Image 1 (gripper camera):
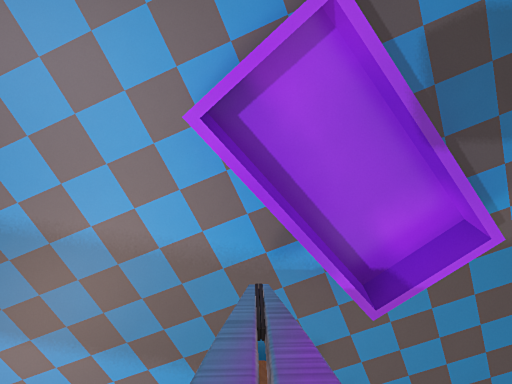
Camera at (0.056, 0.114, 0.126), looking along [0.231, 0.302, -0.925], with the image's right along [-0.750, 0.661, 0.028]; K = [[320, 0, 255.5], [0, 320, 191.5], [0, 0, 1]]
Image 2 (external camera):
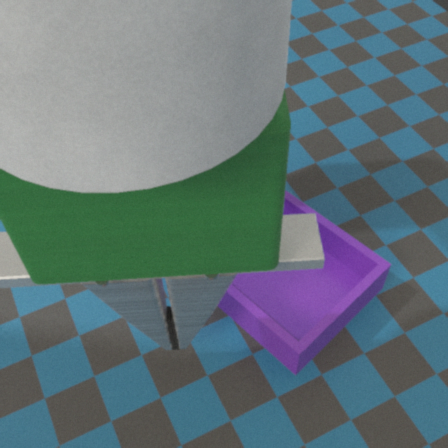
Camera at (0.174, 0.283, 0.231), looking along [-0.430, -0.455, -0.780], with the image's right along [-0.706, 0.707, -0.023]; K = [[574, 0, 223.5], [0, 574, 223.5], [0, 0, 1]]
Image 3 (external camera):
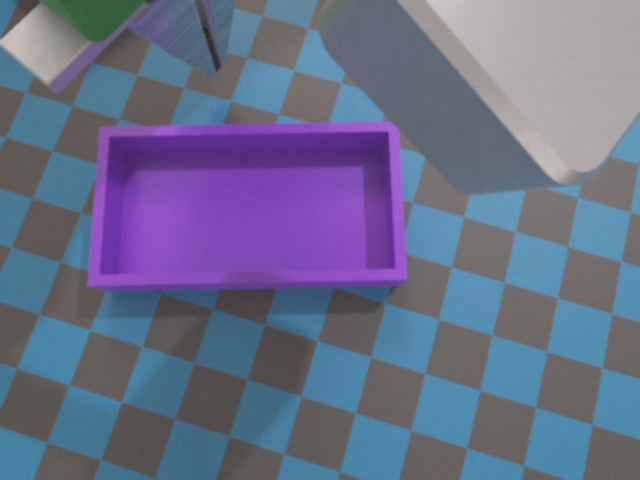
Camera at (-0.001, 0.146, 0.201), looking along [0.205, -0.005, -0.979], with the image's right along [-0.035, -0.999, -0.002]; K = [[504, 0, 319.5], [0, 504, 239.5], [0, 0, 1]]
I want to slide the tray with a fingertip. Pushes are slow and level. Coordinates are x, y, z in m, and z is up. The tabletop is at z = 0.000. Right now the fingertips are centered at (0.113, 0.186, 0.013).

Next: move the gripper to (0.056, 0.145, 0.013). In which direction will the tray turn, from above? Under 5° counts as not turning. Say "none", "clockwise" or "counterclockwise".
clockwise
